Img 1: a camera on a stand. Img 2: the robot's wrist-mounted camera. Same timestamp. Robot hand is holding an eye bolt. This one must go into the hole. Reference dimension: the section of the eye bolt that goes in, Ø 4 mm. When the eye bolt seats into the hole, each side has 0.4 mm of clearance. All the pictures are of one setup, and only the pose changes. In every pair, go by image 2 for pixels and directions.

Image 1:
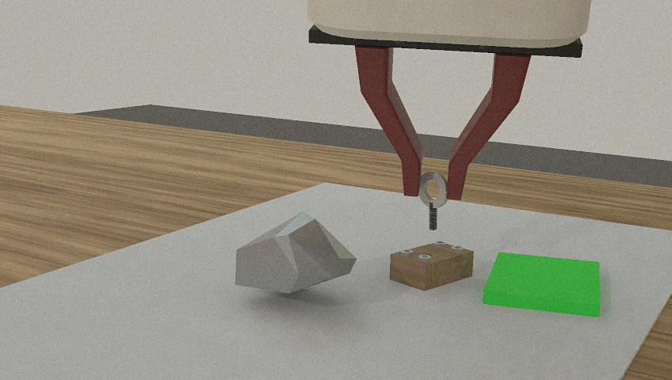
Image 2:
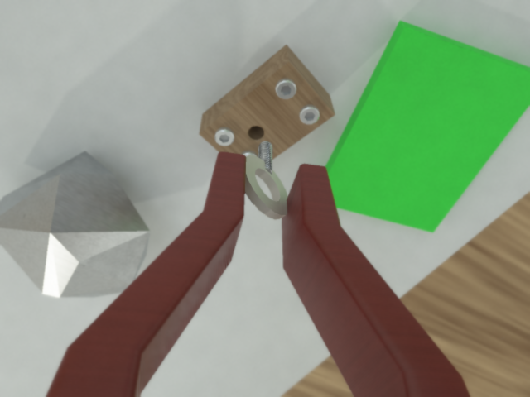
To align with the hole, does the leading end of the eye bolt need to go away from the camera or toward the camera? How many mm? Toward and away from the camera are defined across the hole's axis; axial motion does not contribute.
3 mm away
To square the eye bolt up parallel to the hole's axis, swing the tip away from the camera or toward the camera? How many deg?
1° toward

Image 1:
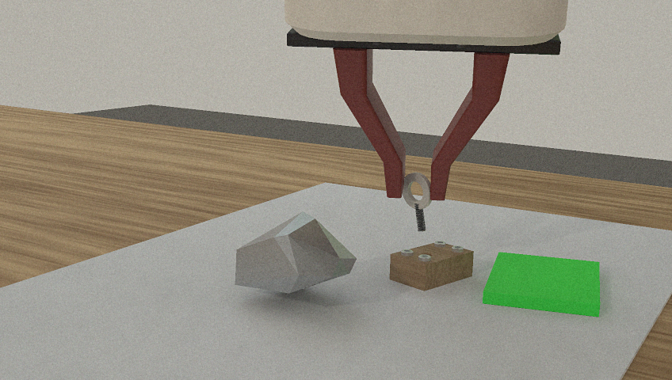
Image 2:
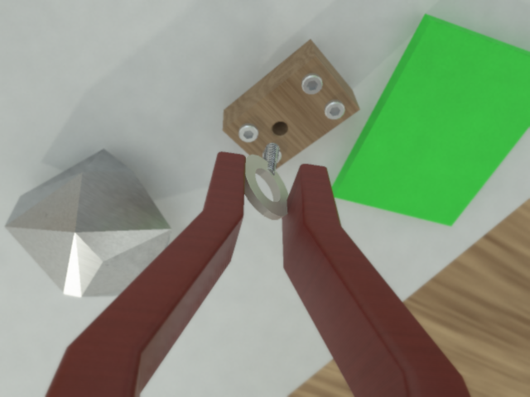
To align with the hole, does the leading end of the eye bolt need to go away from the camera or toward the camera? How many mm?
1 mm away
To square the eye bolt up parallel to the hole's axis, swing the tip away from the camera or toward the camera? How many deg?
4° toward
